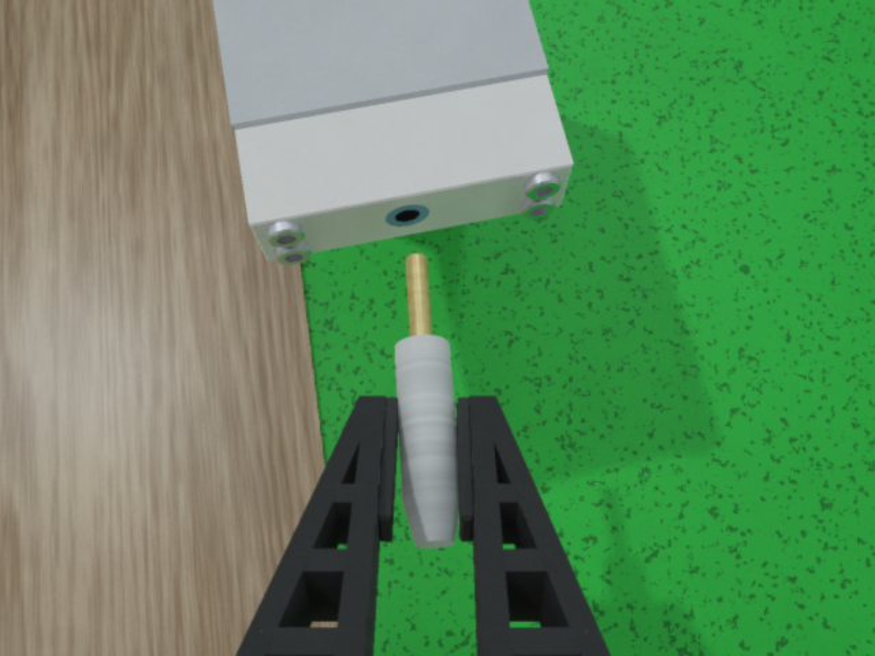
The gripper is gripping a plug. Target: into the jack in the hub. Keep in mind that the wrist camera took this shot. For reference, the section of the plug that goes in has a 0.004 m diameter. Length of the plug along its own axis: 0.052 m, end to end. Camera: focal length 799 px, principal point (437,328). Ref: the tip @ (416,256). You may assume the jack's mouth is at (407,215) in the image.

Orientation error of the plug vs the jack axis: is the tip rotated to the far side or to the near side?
far side
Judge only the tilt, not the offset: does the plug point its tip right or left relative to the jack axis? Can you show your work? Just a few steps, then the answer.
Tip at (416,256)
50 mm back along its center line: (434,534)
If it were straight, that would be at (476,533)
The difference has a component of 40.3 px left
At about 6.29 px/mm, that's 40.3 / 6.29 = 6.4 mm
Its back end leans asin(6.4 / 50) = 7° that way, so its tip points right
Answer: right
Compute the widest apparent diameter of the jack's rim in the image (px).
25
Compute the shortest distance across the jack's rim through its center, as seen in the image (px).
11
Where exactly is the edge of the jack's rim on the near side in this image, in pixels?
(406,209)
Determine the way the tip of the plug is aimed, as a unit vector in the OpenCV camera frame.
[-0.07, -0.90, 0.43]
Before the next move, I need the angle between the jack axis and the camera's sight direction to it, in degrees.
63
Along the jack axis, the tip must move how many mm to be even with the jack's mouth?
8.3 mm
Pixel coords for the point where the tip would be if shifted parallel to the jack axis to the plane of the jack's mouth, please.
(407,216)
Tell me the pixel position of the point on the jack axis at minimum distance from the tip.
(416,255)
